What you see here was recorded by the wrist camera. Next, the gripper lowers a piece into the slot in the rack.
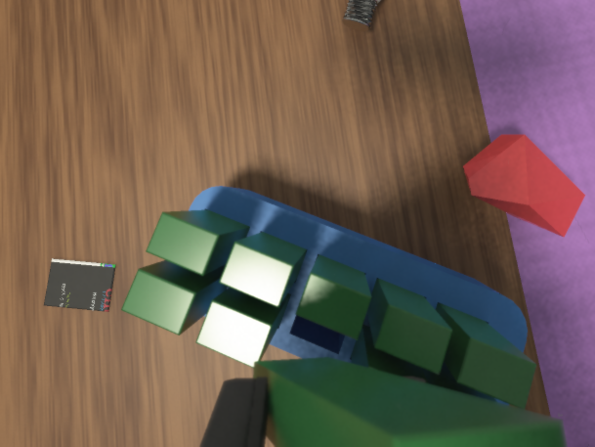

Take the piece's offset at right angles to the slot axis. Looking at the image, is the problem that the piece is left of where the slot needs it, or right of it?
It's left of it.
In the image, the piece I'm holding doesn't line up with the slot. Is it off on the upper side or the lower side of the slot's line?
upper
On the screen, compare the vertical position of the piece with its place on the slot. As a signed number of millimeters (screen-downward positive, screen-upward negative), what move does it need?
+1.3 mm
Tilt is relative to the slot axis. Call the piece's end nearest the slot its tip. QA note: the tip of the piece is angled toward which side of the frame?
Left
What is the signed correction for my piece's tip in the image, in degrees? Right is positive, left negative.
17°
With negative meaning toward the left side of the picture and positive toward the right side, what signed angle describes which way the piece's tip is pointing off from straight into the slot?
-17°
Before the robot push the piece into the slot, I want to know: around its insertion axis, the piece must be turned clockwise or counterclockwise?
Clockwise
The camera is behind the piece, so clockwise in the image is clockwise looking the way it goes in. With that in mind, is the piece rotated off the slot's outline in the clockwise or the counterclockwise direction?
It's rotated off in the counterclockwise direction.
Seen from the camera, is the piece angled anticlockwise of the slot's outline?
Yes
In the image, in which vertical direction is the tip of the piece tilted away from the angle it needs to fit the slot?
Down
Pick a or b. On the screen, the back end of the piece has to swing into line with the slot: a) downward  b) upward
a
